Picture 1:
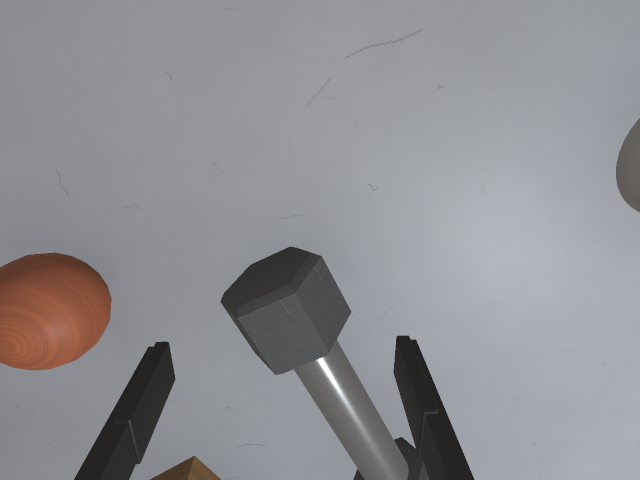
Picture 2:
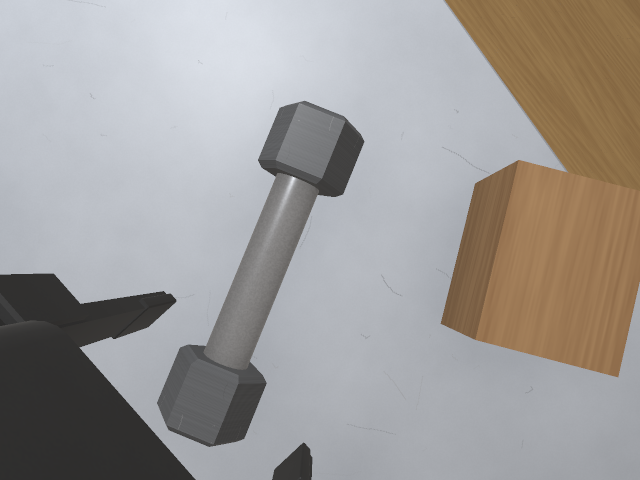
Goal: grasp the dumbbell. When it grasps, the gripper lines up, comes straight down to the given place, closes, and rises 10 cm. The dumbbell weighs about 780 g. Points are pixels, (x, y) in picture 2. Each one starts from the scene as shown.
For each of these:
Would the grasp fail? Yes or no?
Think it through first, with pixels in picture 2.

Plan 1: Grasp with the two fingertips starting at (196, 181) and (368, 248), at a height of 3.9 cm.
Way in: clear.
Between the pads: nothing. They close 0.6 cm short of it.
Answer: Yes

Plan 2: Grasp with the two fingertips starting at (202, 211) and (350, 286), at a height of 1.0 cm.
Way in: clear.
The fingers overlap it by 2.3 cm from their tips.
Width at the pads: 2.5 cm
Once gripped, the pads press on it head-on.
Weight: about 780 g
Center of mass: (262, 270), 1.3 cm horizontally from the middle of where it's gripped
The pads can hold that.
Answer: No

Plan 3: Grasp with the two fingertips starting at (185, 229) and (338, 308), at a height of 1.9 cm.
Way in: clear.
The fingers overlap it by 1.4 cm from their tips.
Width at the pads: 2.5 cm
Once gripped, the pads press on it about 5° from head-on.
Weight: about 780 g
Center of mass: (262, 270), 0.1 cm horizontally from the middle of where it's gripped
The pads can hold that.
Answer: No
